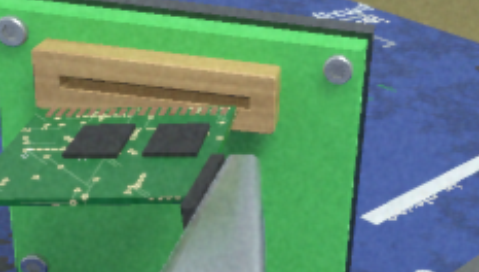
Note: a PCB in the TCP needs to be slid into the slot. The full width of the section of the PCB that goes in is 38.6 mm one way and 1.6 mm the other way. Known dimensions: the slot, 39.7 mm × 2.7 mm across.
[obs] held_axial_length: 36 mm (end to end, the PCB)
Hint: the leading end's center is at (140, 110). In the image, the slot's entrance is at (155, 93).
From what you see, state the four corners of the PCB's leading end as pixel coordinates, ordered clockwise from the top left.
(41, 108), (236, 105), (237, 113), (43, 115)
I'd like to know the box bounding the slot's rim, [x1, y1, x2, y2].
[58, 76, 249, 109]
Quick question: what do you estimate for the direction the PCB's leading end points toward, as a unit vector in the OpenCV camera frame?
[-0.03, -0.49, 0.87]
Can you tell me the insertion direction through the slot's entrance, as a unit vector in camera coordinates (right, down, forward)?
[-0.01, -0.45, 0.89]
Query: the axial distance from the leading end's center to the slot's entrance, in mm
10.7 mm
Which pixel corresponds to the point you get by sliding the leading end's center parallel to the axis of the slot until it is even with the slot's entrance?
(154, 91)
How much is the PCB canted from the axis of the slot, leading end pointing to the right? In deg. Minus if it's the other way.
-1
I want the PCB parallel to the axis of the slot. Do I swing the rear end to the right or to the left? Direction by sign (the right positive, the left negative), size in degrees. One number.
-1
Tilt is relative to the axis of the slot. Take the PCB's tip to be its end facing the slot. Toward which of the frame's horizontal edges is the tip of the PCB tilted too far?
Toward the top edge
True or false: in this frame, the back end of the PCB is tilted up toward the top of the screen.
False
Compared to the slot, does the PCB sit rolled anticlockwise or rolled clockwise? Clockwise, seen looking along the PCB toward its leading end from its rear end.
Anticlockwise
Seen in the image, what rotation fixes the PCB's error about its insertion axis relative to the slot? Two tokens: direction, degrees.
clockwise 7
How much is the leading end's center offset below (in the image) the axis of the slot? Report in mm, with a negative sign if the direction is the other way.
-0.3
